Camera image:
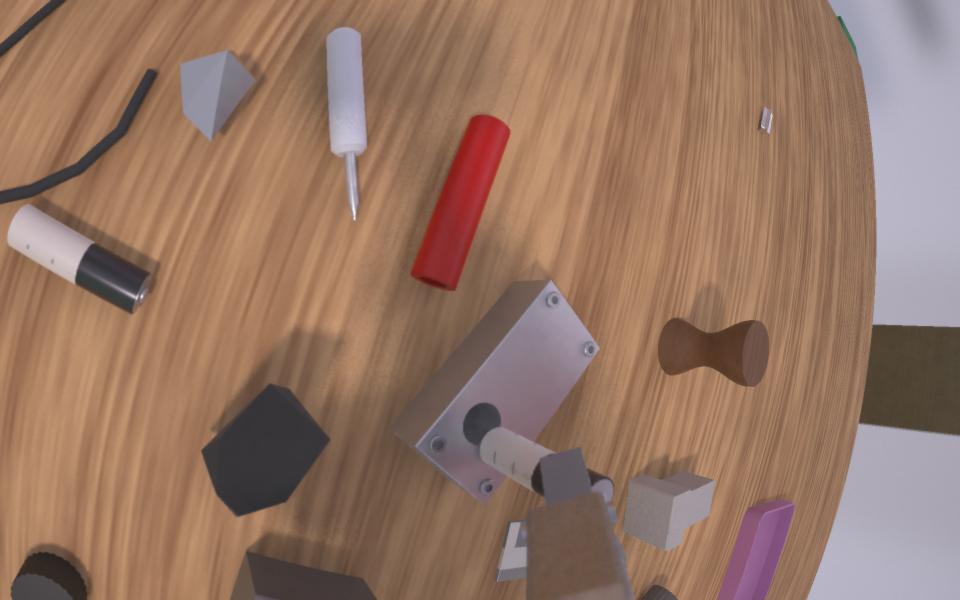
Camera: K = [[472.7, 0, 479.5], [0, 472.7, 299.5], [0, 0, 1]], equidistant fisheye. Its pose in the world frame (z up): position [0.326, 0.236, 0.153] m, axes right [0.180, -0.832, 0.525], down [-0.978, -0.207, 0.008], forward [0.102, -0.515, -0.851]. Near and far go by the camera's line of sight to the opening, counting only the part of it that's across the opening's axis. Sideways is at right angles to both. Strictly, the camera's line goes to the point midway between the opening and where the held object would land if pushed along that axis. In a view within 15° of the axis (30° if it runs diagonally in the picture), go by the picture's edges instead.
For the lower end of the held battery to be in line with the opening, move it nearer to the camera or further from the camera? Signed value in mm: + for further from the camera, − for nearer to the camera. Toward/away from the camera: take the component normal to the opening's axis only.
-9
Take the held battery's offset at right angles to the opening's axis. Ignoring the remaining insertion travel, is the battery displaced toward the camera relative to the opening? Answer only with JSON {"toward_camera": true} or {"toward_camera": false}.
{"toward_camera": false}
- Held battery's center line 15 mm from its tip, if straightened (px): (520, 457)
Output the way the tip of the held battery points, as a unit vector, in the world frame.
[0.07, 0.05, -1.00]
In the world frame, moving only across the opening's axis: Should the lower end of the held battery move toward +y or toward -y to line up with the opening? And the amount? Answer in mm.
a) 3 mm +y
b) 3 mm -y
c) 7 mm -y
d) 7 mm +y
d
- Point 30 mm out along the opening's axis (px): (535, 446)
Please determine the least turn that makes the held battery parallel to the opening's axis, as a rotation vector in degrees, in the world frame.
[-3, 4, 0]
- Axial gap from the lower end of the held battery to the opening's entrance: 1 mm
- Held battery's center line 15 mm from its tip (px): (521, 459)
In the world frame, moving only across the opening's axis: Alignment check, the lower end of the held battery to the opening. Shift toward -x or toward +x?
+x
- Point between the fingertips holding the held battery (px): (570, 485)
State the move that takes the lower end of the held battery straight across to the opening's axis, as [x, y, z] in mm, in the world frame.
[7.4, 6.9, 0.0]
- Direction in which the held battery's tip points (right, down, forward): [-0.56, -0.09, 0.83]
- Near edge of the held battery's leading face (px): (481, 439)
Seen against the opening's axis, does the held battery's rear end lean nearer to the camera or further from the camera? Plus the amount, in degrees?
4° further
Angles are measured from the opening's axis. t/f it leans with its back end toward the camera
false
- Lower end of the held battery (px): (495, 445)
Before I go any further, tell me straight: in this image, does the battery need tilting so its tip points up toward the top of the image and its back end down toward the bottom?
No
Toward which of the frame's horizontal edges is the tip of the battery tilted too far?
Toward the top edge
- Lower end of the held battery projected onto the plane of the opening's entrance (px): (494, 445)
